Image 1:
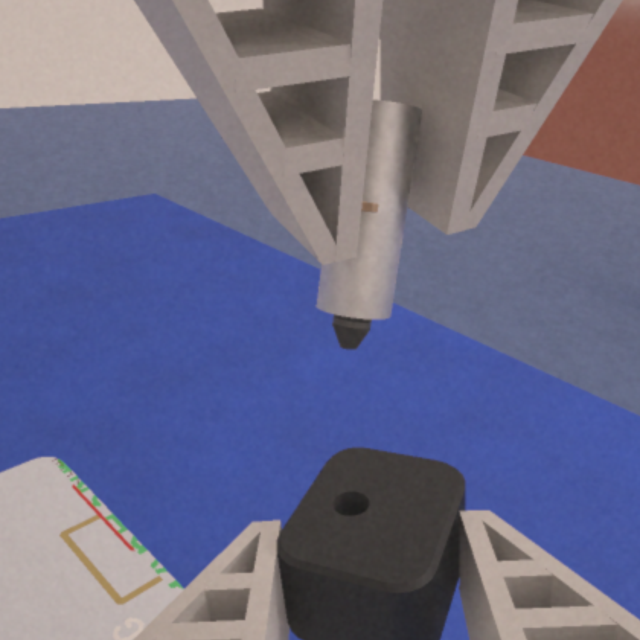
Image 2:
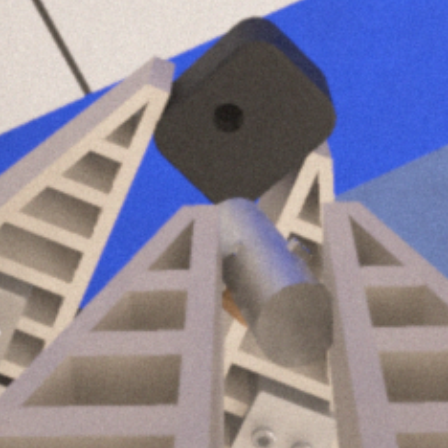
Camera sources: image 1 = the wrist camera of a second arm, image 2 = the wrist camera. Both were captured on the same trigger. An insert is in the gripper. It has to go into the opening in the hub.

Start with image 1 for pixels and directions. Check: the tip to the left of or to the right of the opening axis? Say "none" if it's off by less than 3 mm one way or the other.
none
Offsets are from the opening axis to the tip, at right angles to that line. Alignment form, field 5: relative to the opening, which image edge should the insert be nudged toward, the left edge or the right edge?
Left edge
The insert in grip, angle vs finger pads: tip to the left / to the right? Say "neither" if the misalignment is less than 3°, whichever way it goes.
left
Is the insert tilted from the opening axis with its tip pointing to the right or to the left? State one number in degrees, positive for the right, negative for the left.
-12
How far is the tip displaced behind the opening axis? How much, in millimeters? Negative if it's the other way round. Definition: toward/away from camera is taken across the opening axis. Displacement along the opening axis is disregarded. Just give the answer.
-3.1
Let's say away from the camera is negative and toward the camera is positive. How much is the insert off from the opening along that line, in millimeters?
+3.1 mm
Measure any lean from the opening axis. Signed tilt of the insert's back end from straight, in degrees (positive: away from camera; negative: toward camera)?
+13°
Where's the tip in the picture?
(348, 347)
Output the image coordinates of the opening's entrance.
(351, 503)
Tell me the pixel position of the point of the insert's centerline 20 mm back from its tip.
(369, 196)
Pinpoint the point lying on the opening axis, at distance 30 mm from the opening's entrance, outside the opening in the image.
(336, 331)
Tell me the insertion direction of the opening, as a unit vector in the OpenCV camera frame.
[0.10, 0.90, 0.42]
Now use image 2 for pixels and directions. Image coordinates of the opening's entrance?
(228, 118)
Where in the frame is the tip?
(225, 218)
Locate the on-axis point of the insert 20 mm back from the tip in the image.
(267, 279)
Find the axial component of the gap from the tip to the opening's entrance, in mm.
28.9
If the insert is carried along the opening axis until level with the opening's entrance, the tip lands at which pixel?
(228, 135)
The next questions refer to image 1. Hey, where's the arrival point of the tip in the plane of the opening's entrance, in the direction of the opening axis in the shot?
(361, 516)
